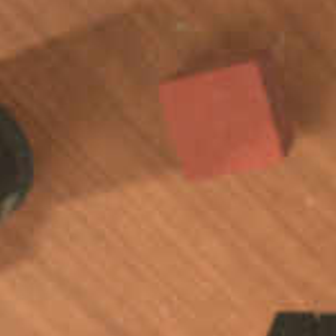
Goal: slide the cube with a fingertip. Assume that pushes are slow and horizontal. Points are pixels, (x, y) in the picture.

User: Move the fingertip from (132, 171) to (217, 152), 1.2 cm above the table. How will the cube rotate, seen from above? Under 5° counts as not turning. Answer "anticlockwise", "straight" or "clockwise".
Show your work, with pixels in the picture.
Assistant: In the picture, it goes mostly right.
The center of mass is at (230, 114).
The push's line passes below the center of mass.
Pushing right, below the center of mass, turns it counterclockwise.
Answer: anticlockwise
